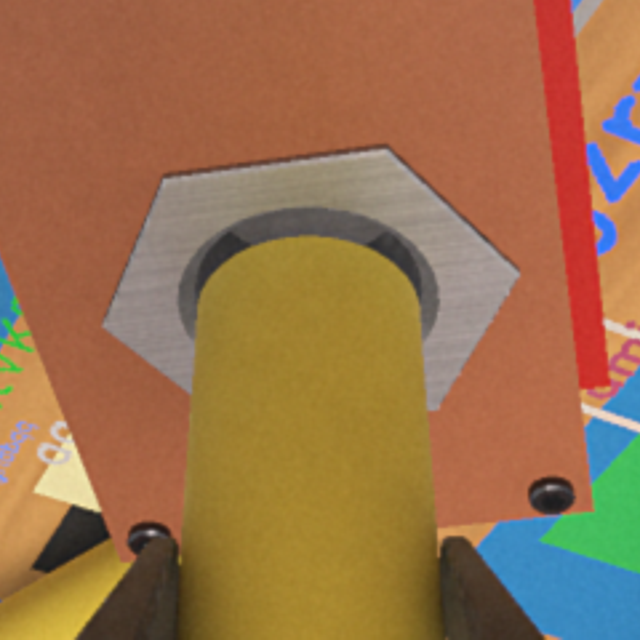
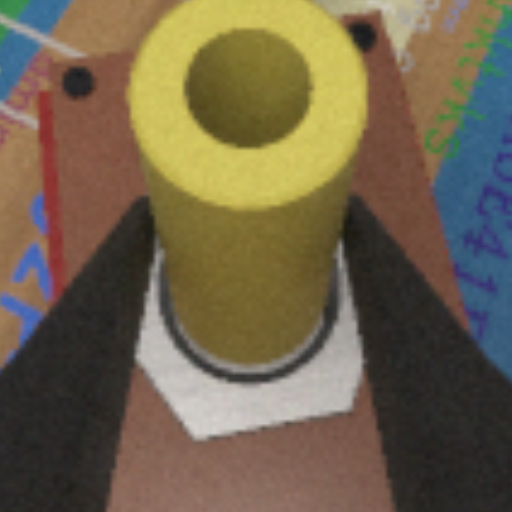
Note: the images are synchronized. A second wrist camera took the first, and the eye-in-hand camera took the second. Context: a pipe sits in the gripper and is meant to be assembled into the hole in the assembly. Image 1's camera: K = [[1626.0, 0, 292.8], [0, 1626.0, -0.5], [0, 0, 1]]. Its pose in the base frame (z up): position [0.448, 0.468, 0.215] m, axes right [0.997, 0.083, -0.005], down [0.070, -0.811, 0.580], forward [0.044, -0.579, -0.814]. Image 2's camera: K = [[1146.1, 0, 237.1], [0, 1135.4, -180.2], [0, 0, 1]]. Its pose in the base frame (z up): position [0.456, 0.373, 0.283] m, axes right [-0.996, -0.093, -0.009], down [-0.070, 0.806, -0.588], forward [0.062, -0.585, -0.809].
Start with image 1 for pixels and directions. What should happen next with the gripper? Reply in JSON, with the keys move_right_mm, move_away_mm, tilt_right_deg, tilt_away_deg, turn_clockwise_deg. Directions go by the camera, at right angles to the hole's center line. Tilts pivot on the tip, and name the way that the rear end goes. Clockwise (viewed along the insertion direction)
{"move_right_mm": 0.0, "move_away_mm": 0.0, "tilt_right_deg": 0, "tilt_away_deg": 0, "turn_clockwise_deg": 0}
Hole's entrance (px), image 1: (308, 303)
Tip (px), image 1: (308, 317)
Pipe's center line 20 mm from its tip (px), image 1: (309, 450)
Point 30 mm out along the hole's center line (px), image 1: (309, 507)
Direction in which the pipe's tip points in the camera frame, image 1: [0.00, -0.58, 0.81]
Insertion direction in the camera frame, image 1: [0.00, -0.58, 0.81]
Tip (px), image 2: (249, 280)
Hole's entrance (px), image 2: (249, 284)
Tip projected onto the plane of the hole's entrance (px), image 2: (249, 284)
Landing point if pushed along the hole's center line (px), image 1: (308, 303)
